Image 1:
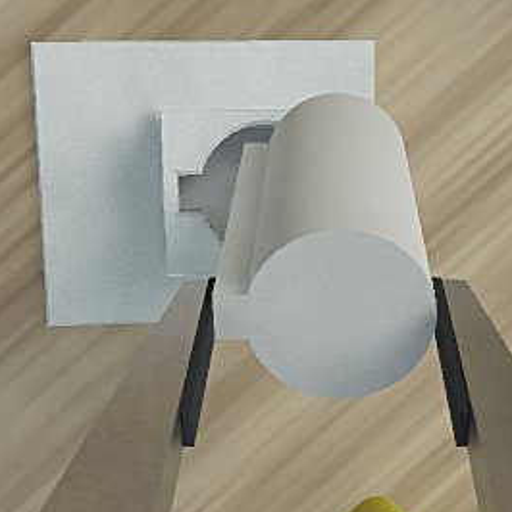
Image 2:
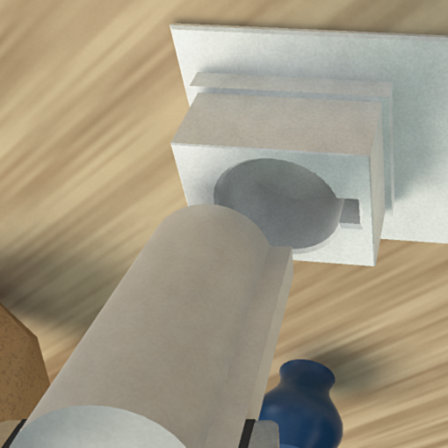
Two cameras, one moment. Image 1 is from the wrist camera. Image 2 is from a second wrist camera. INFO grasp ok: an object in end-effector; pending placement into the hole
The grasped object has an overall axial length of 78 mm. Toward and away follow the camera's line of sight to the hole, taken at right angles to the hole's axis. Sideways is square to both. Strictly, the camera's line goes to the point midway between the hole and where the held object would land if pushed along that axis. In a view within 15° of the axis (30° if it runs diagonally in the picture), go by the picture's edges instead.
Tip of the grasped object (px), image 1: (336, 160)
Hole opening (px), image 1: (266, 191)
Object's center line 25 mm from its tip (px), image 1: (337, 200)
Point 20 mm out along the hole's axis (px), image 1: (272, 194)
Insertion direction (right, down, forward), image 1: [-0.12, -0.14, 0.98]
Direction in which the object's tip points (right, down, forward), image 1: [0.00, -0.47, 0.88]
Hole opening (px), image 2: (278, 208)
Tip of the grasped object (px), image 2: (211, 260)
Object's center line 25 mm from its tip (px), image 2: (186, 312)
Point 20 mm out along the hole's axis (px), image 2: (259, 265)
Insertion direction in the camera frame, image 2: [0.12, -0.67, 0.74]
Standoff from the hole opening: 13.3 mm
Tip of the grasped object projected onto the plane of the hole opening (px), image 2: (225, 224)
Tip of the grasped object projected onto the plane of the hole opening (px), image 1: (329, 160)
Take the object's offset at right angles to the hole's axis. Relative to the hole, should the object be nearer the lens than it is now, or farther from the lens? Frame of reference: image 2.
Nearer
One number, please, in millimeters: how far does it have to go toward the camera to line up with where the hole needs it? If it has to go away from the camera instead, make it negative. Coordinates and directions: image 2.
+12.7 mm
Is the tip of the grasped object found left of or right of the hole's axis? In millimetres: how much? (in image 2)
11.6 mm left
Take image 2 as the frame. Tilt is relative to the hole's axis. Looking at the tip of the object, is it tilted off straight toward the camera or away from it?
Away
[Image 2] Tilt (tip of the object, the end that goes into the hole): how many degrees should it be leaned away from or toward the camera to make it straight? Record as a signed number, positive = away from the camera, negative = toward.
-21°
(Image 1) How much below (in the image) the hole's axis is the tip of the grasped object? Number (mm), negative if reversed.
-7.6
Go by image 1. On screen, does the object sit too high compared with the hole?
Yes
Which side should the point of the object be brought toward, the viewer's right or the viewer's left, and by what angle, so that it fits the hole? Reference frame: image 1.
The viewer's left, 6°
